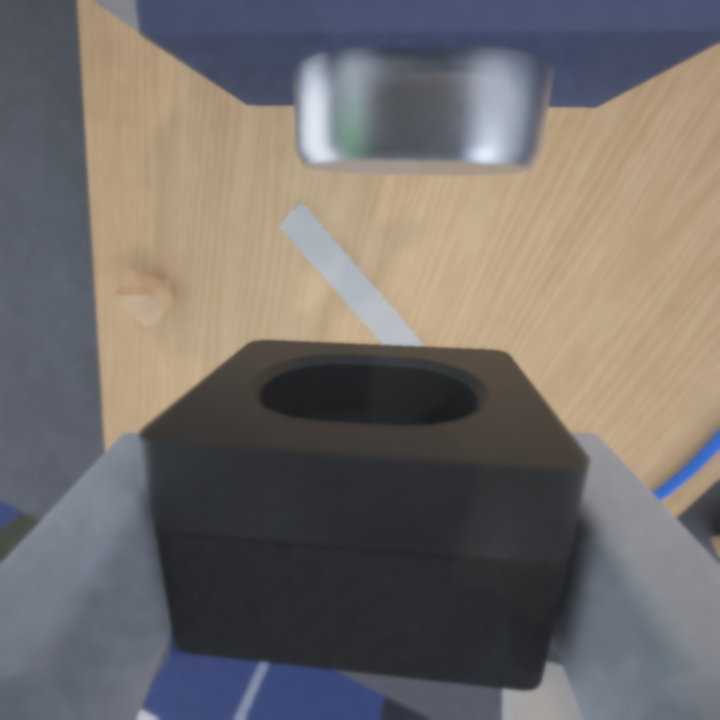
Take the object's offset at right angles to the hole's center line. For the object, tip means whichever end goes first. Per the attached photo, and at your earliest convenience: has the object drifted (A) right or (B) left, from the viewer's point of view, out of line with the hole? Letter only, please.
A

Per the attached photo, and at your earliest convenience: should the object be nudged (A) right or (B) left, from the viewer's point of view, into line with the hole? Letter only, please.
B

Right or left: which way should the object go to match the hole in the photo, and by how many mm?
Left, 4.0 mm

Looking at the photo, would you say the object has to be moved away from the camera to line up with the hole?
No
